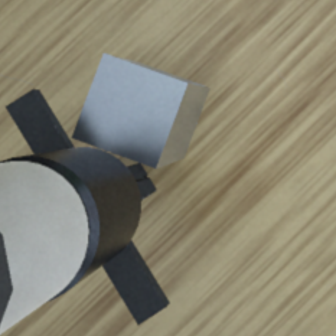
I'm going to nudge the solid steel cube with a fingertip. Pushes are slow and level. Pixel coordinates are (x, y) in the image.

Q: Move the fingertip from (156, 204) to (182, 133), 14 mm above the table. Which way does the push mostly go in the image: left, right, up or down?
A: up

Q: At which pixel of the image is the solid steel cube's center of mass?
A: (147, 110)

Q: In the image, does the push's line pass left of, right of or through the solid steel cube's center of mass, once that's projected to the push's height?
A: Right of it

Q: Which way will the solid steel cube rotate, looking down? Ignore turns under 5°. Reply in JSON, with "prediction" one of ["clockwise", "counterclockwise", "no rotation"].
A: {"prediction": "counterclockwise"}
